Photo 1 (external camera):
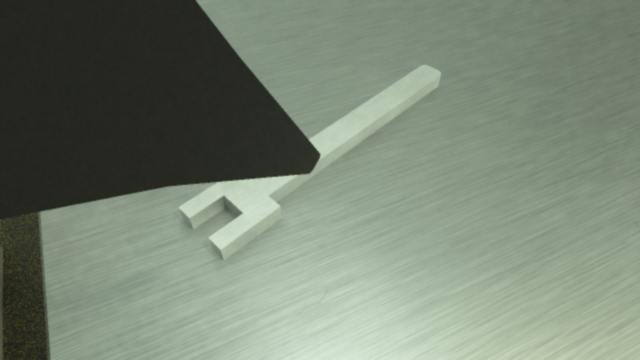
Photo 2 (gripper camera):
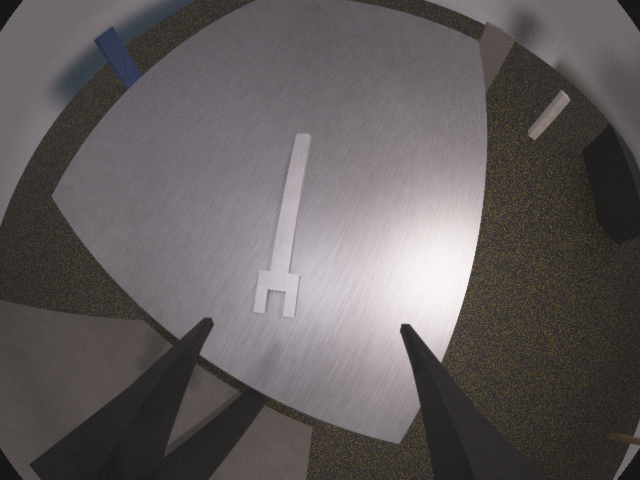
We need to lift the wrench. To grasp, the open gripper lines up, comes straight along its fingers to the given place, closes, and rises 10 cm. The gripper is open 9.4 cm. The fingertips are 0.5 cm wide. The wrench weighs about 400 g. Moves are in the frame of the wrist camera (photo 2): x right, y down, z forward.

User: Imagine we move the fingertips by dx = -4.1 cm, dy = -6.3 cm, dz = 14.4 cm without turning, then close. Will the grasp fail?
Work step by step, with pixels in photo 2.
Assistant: Open fingertips: (234, 220) and (318, 220)
Their height above the table: 0.8 cm
Way in: clear.
The fingers overlap it by 0.5 cm from their tips.
Width at the pads: 1.9 cm
Once gripped, the pads press on it about 5° from head-on.
Weight: about 400 g
Center of mass: (288, 220)
The pads can hold that.
Answer: No

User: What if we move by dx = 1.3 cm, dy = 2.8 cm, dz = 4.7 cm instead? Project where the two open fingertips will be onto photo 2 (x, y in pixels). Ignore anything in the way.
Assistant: (261, 337) and (393, 339)

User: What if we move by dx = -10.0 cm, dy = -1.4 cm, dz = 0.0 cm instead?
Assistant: (94, 280) and (199, 296)
